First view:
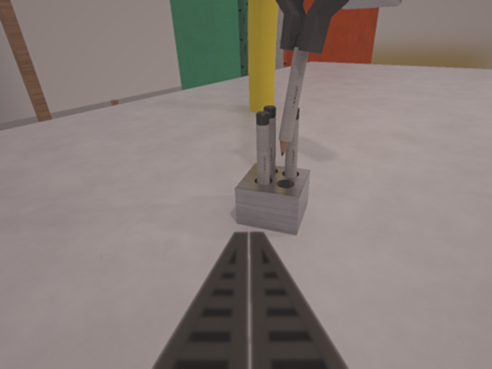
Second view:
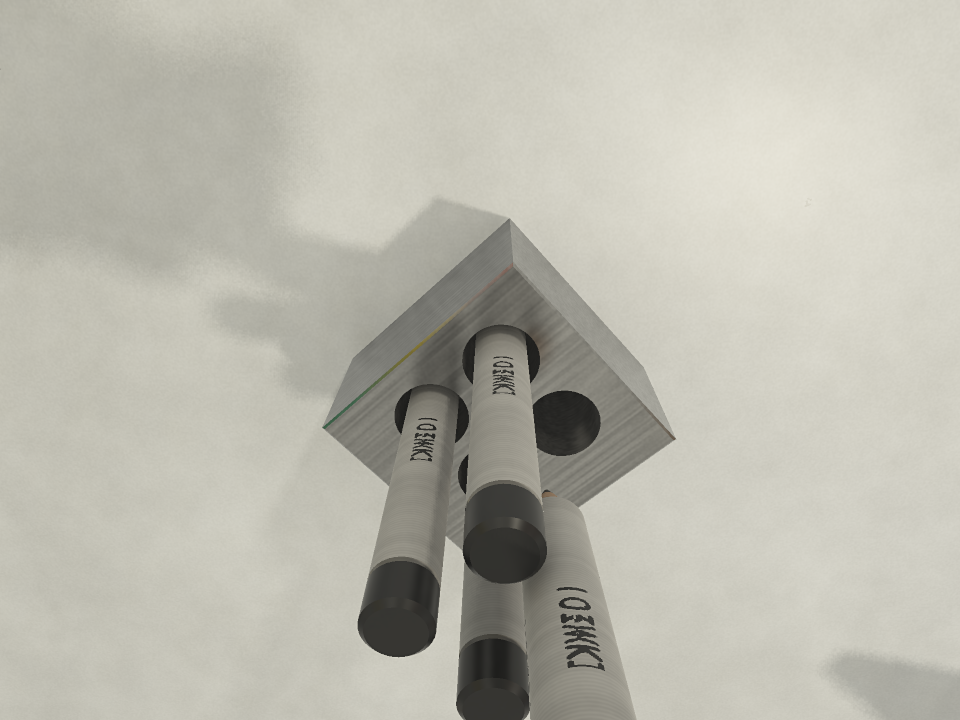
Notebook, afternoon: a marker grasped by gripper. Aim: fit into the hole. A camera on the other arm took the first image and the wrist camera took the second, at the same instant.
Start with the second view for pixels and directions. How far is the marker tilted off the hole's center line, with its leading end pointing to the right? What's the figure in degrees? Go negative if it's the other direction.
-1
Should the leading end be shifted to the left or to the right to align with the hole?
Right
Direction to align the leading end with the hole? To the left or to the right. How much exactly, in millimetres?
5.4 mm right
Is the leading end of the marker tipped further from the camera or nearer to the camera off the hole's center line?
Further
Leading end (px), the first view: (281, 156)
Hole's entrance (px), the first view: (285, 183)
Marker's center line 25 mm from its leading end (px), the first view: (287, 128)
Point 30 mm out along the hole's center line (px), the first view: (286, 153)
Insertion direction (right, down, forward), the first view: [0.03, 0.89, 0.46]
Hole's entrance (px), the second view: (563, 424)
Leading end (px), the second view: (546, 492)
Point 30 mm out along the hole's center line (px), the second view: (576, 502)
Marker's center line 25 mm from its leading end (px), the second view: (556, 556)
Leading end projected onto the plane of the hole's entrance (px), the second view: (539, 426)
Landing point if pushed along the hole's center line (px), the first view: (281, 181)
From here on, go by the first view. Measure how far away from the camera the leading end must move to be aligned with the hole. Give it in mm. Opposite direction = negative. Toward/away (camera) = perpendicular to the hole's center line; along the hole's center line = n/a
-4.0
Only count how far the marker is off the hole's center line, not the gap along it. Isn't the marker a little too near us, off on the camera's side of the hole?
No
